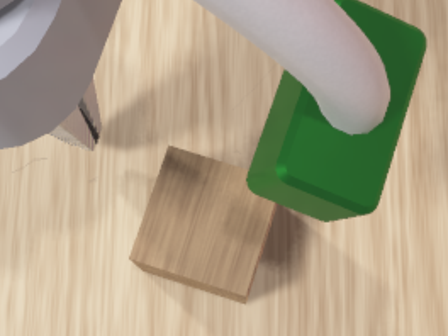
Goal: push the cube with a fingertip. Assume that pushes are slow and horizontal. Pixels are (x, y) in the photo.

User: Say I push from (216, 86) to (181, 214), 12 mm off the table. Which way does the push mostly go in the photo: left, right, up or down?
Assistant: down

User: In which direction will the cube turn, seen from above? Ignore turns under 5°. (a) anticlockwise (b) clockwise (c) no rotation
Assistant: a
